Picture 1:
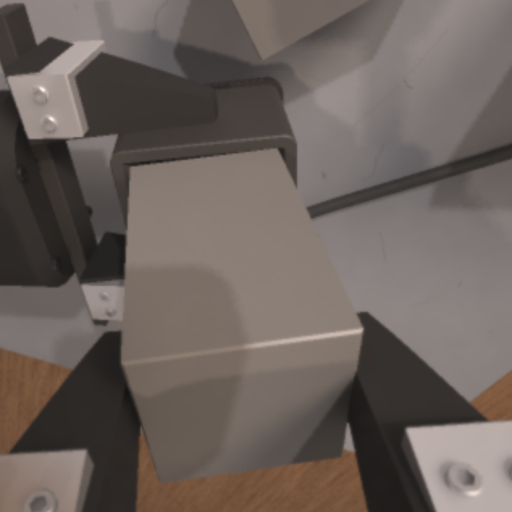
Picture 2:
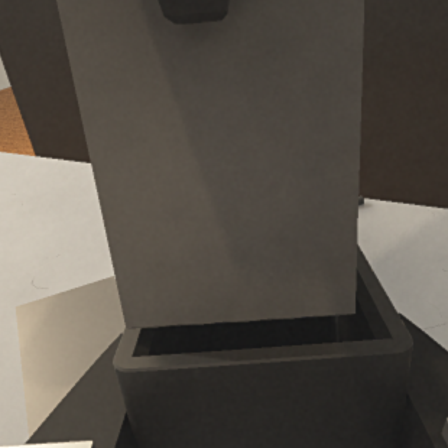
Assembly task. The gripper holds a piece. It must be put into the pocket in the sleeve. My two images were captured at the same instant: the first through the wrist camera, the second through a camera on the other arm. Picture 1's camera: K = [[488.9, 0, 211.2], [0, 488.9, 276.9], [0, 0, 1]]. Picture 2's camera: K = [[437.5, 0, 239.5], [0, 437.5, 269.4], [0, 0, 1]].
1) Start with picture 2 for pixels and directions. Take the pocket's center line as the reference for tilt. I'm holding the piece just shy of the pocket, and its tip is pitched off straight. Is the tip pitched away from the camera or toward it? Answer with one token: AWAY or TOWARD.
TOWARD
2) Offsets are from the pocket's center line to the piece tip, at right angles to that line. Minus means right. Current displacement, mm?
3.1 mm
